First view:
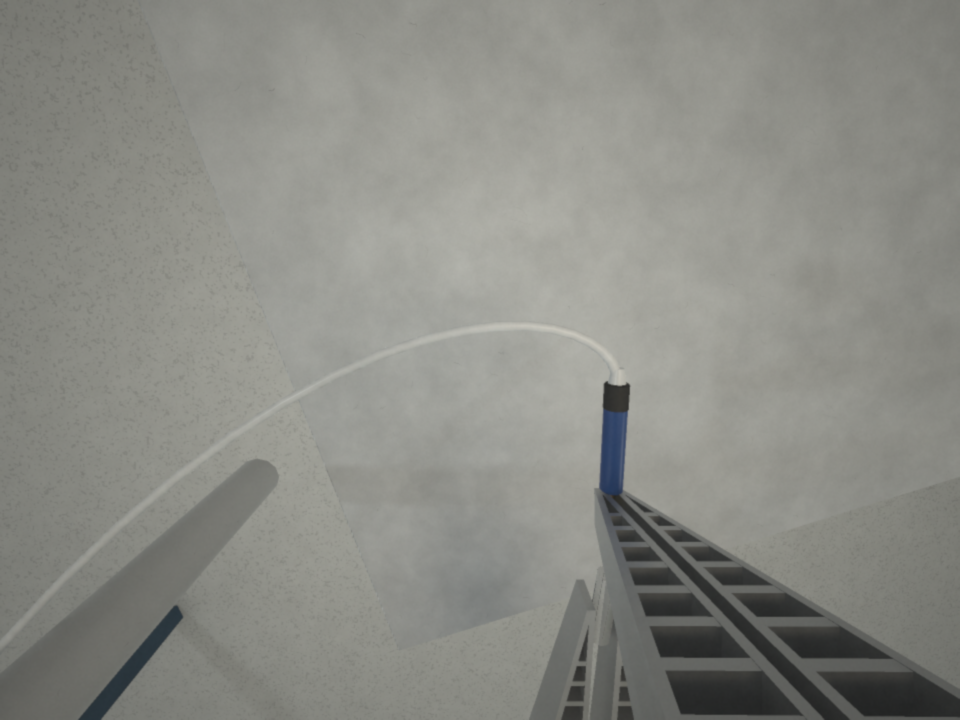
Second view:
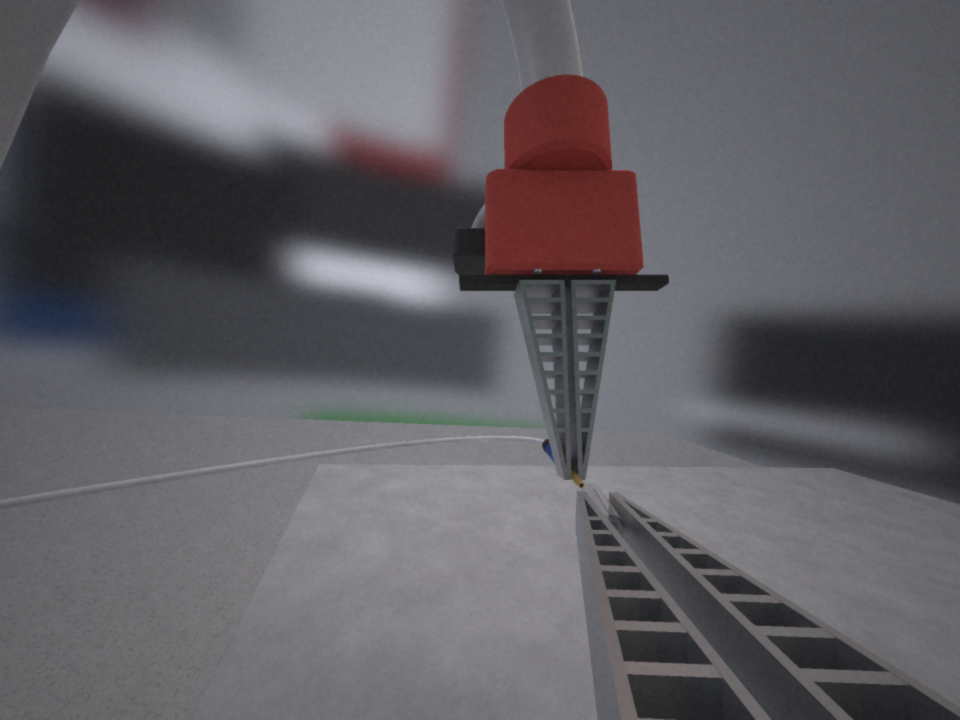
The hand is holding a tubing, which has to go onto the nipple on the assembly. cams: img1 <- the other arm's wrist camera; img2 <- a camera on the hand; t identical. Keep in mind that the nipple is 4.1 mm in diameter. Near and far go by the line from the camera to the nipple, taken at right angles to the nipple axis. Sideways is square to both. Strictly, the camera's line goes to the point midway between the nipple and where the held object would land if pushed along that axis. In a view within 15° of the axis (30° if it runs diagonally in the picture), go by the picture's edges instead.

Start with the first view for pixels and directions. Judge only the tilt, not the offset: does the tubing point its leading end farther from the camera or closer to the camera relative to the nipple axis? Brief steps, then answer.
Leading end at (609, 574)
30 mm back along its center line: (598, 631)
If it were straight, that would be at (605, 631)
The difference has a component of 2.5 px closer to the camera
At about 1.98 px/mm, that's 2.5 / 1.98 = 1.3 mm
Its back end leans asin(1.3 / 30) = 2° that way, so its leading end points farther from the camera
Answer: farther
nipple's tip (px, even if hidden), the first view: (607, 549)
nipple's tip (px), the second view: (581, 485)
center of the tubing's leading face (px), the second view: (591, 493)
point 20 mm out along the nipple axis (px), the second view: (595, 502)
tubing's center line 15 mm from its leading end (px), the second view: (599, 507)
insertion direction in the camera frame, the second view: [-0.01, -0.01, 1.00]
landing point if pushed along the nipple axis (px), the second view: (583, 483)
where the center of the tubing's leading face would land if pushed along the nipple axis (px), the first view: (610, 550)
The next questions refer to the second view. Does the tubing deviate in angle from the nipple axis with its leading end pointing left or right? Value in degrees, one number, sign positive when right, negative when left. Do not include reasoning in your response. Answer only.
6
